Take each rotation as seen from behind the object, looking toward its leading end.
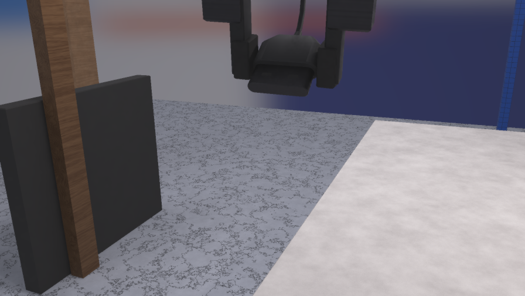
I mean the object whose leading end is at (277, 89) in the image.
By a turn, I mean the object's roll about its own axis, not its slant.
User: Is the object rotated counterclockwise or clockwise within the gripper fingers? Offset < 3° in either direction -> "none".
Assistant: none
